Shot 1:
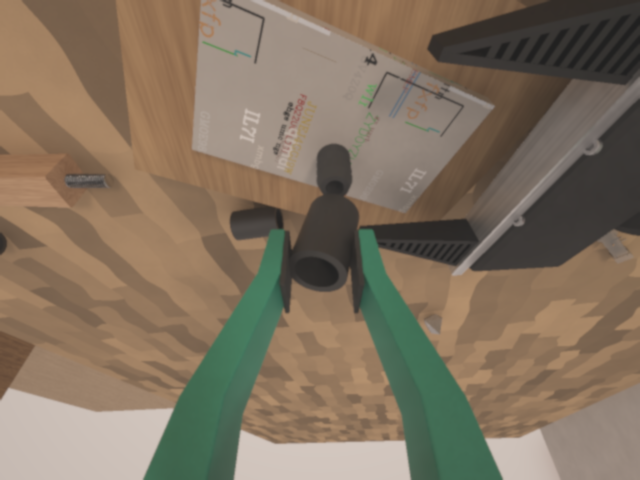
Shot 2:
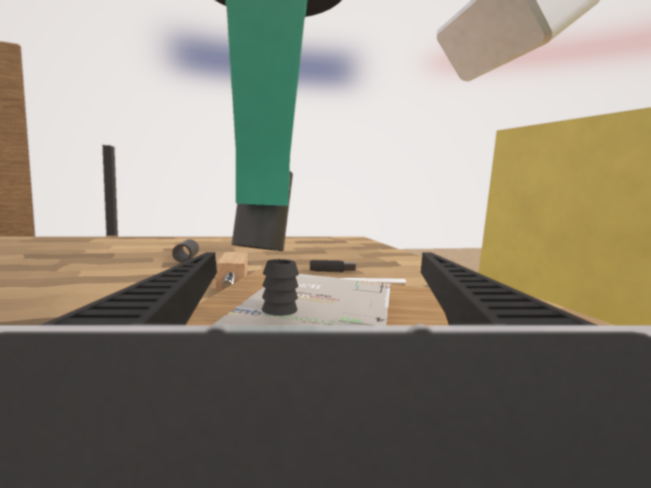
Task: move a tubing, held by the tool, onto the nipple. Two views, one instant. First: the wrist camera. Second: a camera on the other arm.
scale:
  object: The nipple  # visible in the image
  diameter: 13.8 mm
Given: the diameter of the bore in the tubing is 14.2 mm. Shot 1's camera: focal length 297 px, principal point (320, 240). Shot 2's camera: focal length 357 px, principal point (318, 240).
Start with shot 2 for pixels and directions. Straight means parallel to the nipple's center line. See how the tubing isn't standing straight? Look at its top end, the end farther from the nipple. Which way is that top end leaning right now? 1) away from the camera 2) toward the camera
1
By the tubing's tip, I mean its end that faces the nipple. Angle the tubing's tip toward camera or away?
away
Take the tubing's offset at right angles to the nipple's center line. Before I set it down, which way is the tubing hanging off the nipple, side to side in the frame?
Left
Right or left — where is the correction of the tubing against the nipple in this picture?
Right
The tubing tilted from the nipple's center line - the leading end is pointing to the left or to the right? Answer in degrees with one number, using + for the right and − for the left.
-5
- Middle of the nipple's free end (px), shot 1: (334, 188)
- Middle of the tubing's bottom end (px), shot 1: (334, 214)
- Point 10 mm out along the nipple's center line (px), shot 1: (335, 206)
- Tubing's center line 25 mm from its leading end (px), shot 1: (319, 262)
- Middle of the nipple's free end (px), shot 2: (281, 261)
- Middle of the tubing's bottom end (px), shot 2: (257, 248)
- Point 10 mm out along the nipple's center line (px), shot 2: (282, 235)
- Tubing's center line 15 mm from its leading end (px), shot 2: (262, 208)
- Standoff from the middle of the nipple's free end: 5.0 mm
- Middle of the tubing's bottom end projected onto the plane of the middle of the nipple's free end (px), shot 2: (257, 261)
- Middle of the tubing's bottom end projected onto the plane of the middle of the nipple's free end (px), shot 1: (333, 205)
